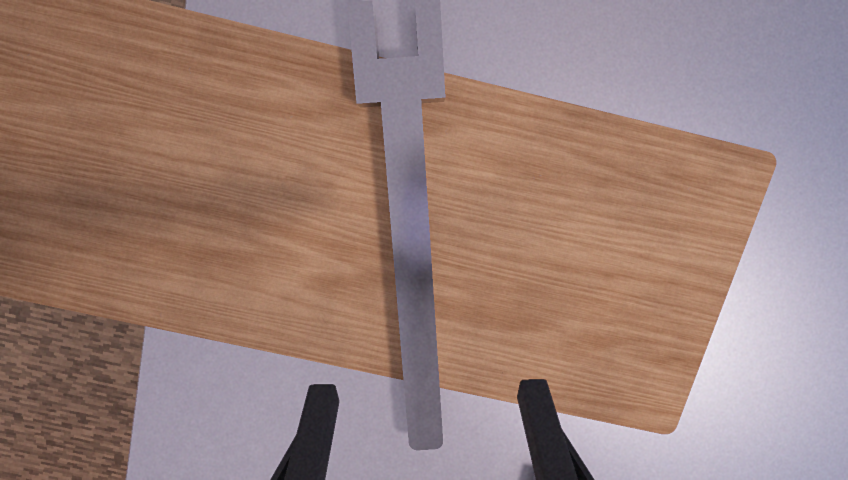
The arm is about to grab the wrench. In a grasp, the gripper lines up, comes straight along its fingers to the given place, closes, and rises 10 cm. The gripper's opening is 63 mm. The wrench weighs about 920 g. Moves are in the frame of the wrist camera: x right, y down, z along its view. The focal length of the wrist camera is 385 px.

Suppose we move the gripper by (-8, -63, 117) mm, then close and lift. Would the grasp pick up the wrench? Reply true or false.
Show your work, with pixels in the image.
Open fingertips: (366, 225) and (462, 223)
Their height above the table: 8 mm
Way in: clear.
The fingers overlap it by 9 mm from their tips.
Width at the pads: 24 mm
Once gripped, the pads press on it head-on.
Weight: about 920 g
Center of mass: (410, 224)
The pads can hold that.
Answer: true

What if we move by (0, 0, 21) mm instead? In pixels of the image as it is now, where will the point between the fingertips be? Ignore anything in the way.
(427, 371)
